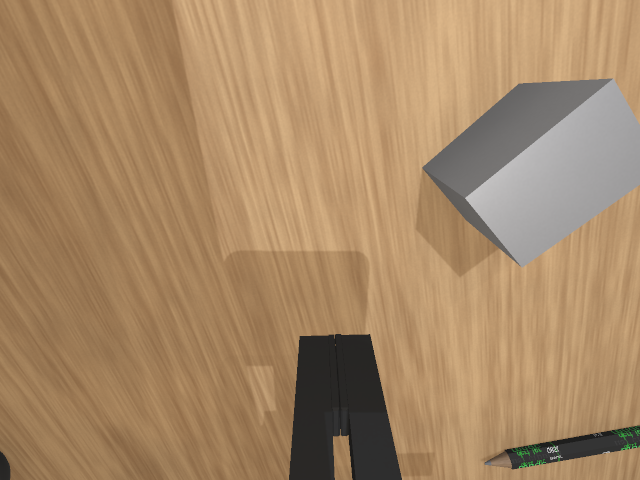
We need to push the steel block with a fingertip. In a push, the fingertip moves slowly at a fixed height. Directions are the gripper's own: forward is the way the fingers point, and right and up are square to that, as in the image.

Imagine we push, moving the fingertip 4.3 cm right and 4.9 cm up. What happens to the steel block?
It slides, and turns clockwise by about 10° (seen from above).

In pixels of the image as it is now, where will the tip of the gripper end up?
(490, 195)
